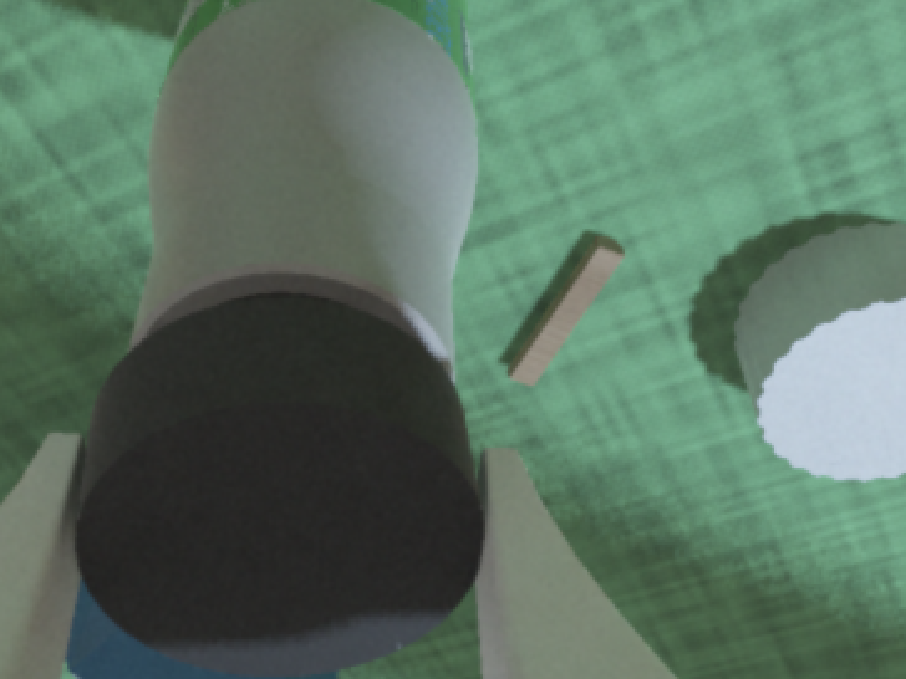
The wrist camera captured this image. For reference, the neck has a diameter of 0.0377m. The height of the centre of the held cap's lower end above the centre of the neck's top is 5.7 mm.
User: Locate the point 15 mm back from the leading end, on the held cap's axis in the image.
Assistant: (280, 546)
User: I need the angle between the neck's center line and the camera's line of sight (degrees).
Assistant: 42°
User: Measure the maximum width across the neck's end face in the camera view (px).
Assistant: 319 px
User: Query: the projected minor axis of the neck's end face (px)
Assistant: 235 px
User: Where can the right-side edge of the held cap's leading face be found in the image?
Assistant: (462, 452)
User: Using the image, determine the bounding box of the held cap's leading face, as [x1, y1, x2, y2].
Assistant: [89, 296, 465, 566]
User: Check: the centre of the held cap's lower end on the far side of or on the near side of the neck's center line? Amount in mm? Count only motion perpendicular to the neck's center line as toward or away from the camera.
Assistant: far side, 2 mm
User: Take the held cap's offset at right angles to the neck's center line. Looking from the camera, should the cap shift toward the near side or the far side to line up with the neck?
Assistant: Near side
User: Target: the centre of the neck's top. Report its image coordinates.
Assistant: (288, 401)
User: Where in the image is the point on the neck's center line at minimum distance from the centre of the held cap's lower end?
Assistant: (284, 435)
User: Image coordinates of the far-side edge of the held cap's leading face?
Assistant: (265, 567)
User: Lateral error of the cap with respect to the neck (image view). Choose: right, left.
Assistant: Left
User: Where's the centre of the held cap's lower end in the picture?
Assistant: (277, 444)
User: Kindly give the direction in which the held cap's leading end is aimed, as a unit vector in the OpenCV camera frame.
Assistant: [-0.02, -0.67, 0.74]
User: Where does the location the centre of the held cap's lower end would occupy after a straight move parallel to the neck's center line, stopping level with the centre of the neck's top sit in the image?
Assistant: (281, 410)
